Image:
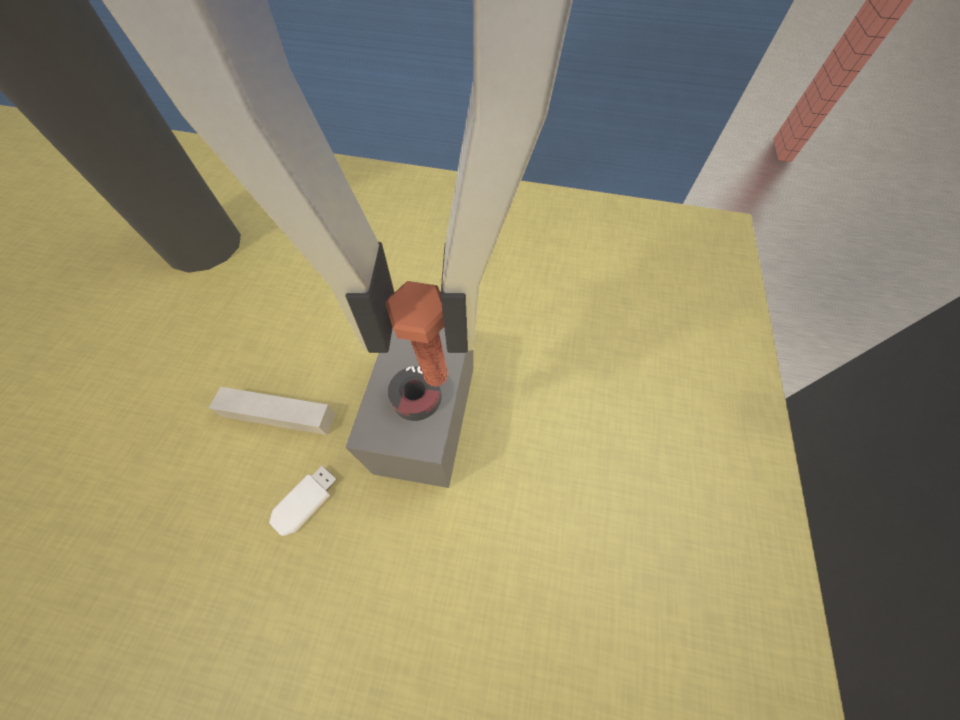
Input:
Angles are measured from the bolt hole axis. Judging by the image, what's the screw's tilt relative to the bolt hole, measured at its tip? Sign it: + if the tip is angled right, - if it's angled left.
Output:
2°
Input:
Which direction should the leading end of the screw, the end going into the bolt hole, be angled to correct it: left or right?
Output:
left
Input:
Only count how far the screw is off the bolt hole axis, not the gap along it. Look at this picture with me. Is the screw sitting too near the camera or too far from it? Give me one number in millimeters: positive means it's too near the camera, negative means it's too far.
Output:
+4.8 mm
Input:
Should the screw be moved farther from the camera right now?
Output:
Yes
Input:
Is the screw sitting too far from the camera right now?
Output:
No
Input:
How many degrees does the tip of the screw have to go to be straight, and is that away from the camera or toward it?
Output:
7°, toward the camera
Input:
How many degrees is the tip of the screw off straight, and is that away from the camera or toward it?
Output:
7°, away from the camera
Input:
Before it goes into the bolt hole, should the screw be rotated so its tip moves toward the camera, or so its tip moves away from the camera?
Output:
It should be rotated so its tip moves toward the camera.
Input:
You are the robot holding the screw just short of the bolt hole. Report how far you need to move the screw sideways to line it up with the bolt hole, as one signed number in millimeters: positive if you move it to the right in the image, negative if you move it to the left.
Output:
-12.8 mm
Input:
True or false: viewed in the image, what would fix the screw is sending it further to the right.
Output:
False
